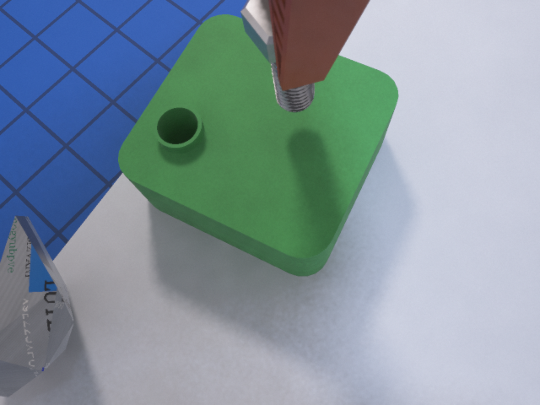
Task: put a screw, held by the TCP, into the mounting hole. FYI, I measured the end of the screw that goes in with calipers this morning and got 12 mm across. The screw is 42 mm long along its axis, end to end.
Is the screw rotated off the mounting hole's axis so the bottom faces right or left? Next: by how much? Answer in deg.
2° right
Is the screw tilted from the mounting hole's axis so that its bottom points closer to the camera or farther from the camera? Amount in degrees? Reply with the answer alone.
3° farther
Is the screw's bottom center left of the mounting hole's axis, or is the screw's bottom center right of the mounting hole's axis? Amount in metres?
0.0382 m right
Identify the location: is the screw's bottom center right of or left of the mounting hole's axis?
right
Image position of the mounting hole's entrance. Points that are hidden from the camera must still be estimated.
x=177, y=125
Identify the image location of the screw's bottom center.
x=295, y=96
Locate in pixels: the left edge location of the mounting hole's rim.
x=157, y=130
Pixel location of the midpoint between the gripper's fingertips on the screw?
x=286, y=37
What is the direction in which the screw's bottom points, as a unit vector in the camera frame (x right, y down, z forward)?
[0.08, 0.27, 0.96]
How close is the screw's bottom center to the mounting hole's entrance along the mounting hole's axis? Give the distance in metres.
0.0065 m
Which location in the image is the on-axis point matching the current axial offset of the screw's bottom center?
x=172, y=115
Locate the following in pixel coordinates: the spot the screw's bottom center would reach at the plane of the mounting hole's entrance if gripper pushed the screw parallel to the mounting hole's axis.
x=295, y=107
